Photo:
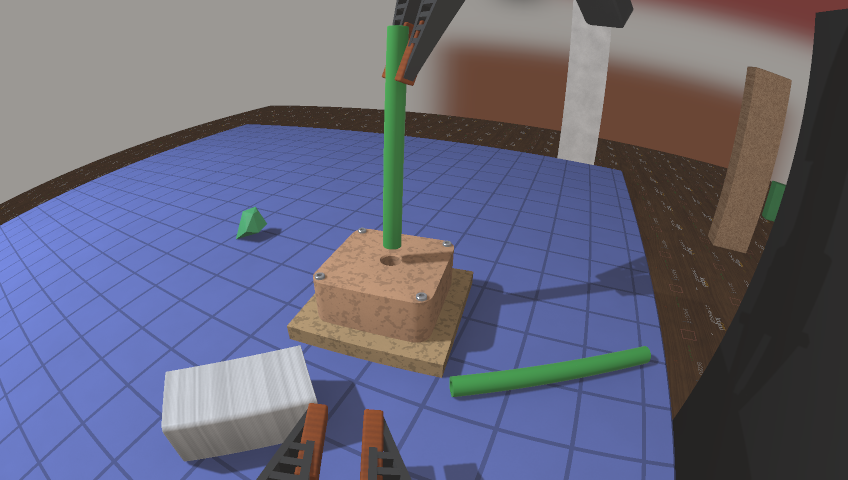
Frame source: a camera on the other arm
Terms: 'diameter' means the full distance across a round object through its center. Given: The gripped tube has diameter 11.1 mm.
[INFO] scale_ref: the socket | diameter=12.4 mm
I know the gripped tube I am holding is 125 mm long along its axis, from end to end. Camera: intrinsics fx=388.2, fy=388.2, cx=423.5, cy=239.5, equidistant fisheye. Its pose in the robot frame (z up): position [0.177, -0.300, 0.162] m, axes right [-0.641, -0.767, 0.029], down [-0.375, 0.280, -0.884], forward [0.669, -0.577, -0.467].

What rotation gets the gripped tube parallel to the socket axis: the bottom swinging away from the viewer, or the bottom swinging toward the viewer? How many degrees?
away, 1°
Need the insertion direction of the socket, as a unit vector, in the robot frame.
[0.00, 0.00, -1.00]
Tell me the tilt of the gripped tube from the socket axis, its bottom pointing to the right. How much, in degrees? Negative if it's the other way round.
-1
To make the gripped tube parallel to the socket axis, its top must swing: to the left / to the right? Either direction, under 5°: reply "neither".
neither
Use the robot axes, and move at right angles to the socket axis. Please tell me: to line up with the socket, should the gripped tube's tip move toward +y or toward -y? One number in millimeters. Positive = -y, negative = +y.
0
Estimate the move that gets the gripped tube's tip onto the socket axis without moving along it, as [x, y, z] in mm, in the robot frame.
[0.9, 0.2, 0.0]
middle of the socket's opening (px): (391, 259)
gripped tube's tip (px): (392, 245)
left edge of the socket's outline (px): (381, 259)
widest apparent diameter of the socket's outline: 20 px
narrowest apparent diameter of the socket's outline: 10 px
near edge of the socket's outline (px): (391, 265)
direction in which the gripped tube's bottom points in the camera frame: [-0.05, 0.89, 0.45]
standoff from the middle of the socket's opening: 11 mm
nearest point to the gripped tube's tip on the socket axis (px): (391, 244)
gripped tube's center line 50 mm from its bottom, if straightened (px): (391, 165)
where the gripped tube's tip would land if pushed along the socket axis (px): (392, 260)
